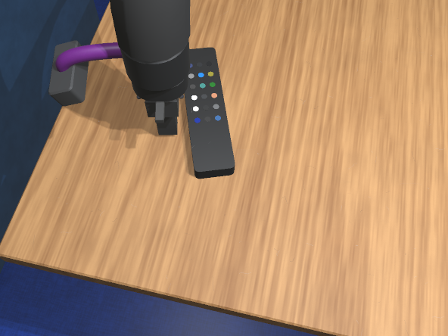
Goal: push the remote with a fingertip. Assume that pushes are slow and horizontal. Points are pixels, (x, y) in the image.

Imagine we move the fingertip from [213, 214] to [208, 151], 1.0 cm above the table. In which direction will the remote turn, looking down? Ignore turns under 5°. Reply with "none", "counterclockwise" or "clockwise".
none
